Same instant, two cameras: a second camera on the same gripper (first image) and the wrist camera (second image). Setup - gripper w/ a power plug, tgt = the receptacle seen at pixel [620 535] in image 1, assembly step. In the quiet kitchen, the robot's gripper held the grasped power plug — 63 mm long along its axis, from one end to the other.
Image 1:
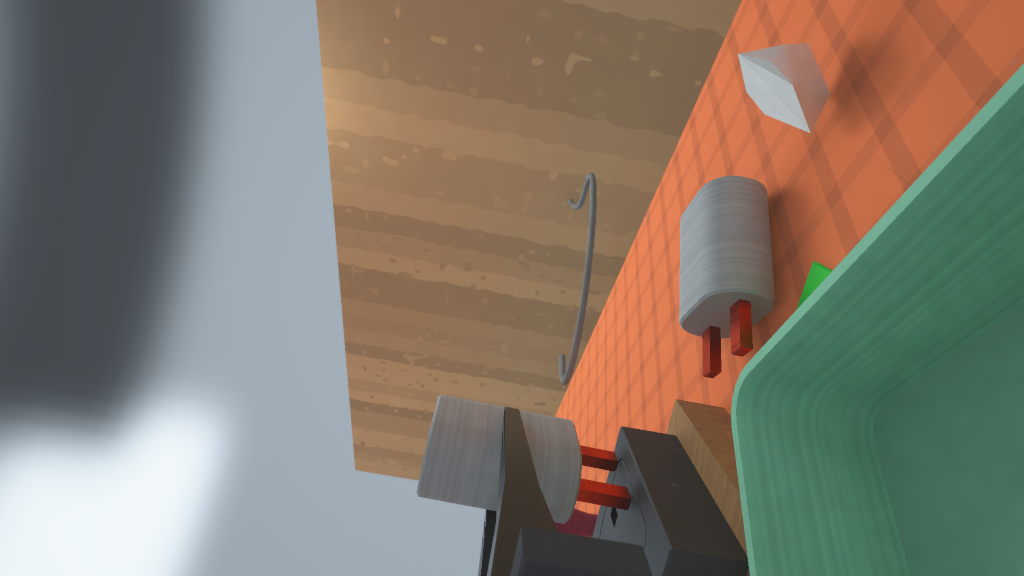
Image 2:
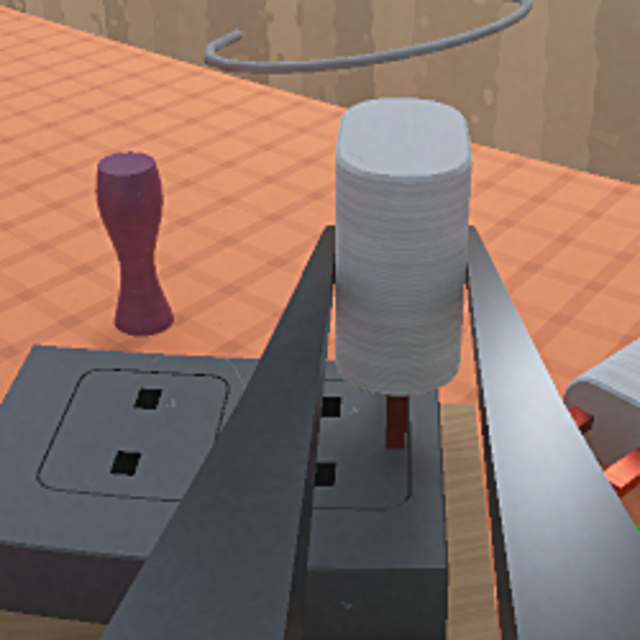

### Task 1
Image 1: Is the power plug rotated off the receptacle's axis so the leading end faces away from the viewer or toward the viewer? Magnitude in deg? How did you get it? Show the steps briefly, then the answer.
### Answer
If it were straight, the power plug would be seen about 74° from end-on
It's seen about 73° from end-on
Its back end leans 74 - 73 = 1° toward the viewer, so its leading end points away from the viewer
Final answer: 1 degree away
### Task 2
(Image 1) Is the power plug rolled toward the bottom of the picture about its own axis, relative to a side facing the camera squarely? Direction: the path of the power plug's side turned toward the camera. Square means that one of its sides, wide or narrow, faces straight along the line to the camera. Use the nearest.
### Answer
yes
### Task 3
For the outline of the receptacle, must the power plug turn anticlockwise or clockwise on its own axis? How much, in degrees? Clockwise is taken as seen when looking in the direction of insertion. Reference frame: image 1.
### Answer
0 degrees
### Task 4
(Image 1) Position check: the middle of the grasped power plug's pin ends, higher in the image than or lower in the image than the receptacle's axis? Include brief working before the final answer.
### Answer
Leading end at (621,479), receptacle at (620,535)
Gap along the axis ≈ 1.1 mm
Pushed straight in, it lands at (624,479)
Its miss has a component of 56.2 px toward the top of the picture
Scale that way ≈ 3.32 px/mm
Offset = 56.2 / 3.32 = 16.9 mm
Final answer: higher
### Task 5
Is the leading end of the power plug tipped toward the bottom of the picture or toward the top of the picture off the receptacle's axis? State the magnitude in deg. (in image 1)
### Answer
1 degree down
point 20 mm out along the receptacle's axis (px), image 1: (557,525)
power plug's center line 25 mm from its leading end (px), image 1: (546,464)
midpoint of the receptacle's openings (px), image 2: (325,439)
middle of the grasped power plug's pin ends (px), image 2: (395,408)
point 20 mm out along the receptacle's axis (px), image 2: (321,360)
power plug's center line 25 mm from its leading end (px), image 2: (398,310)
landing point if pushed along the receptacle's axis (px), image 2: (395,412)
